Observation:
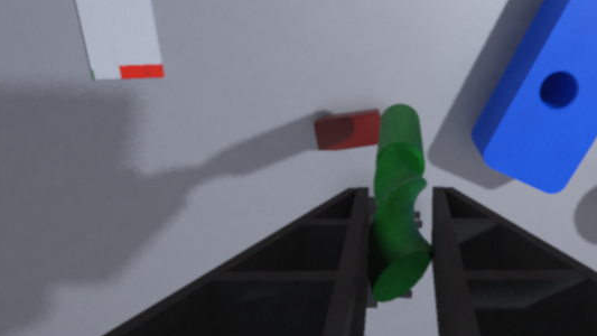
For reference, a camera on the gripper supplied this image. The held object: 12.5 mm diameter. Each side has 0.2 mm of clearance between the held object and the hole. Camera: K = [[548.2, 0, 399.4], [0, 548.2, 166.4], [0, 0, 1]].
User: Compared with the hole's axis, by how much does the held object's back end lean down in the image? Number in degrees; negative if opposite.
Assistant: 0
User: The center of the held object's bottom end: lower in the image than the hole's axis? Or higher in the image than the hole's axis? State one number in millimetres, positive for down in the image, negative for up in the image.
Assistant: +6.6
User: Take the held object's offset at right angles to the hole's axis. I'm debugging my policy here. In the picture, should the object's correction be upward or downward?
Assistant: Upward
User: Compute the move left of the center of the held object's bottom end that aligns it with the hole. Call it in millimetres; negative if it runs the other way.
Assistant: -54.2
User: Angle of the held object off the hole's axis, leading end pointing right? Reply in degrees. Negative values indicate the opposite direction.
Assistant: +4
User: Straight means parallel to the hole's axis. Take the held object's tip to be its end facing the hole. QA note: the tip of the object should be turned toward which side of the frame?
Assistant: Left
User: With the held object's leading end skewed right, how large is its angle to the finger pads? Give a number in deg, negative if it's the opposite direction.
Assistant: 0
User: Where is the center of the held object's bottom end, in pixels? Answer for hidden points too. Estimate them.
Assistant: (400, 121)
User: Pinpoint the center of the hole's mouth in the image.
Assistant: (558, 90)
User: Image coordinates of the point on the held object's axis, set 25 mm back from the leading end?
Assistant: (400, 147)
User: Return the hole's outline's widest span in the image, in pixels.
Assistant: 39
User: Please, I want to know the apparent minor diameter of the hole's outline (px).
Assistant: 35
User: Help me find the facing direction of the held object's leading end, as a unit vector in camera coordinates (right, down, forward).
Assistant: [0.00, -0.36, 0.93]
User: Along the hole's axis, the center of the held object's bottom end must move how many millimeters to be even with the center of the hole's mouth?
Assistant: 10.8 mm
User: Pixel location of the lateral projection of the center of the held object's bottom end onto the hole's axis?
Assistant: (570, 98)
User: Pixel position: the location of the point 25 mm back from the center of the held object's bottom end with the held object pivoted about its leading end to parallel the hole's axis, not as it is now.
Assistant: (406, 147)
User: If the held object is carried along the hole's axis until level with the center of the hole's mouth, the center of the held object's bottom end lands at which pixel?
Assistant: (398, 112)
